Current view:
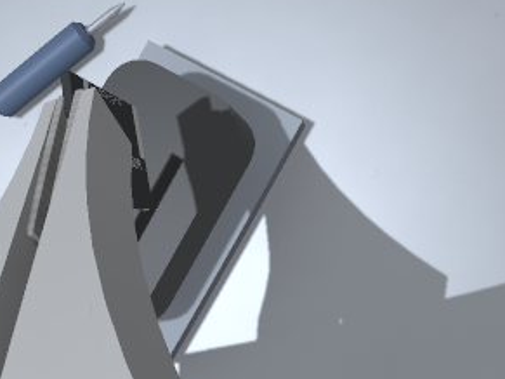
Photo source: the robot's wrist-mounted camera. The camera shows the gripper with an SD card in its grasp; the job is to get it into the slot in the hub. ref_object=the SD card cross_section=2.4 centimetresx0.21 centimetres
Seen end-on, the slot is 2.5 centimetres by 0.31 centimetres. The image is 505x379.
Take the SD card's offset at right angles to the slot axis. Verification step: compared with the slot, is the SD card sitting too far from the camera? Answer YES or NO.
NO
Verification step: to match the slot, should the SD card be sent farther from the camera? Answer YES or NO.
YES
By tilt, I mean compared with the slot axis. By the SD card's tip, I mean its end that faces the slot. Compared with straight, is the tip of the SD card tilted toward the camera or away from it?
The tip is tilted 5° toward the camera.
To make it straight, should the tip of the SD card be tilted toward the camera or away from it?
The tip should be tilted 5° away from the camera.
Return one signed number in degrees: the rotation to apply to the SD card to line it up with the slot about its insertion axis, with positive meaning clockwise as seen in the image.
42
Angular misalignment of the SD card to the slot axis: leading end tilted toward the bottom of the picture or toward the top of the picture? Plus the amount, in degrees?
Down, 2°
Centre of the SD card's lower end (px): [140, 158]
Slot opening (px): [153, 199]
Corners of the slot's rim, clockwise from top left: [172, 154], [182, 160], [135, 244], [126, 238]
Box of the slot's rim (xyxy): [126, 154, 182, 244]
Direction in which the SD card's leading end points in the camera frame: [0.29, 0.17, 0.94]
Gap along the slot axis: 21 mm
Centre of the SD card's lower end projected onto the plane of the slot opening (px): [167, 167]
